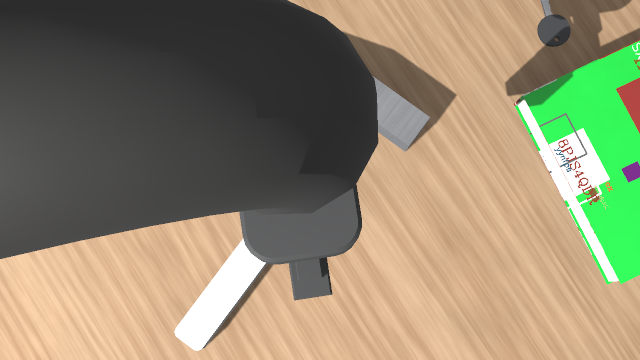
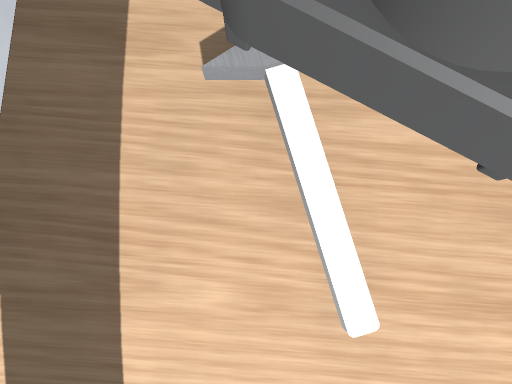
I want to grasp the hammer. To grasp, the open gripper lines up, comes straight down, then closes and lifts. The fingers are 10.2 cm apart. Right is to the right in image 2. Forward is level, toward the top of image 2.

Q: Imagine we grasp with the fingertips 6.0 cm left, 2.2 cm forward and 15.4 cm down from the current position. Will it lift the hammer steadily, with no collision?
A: No
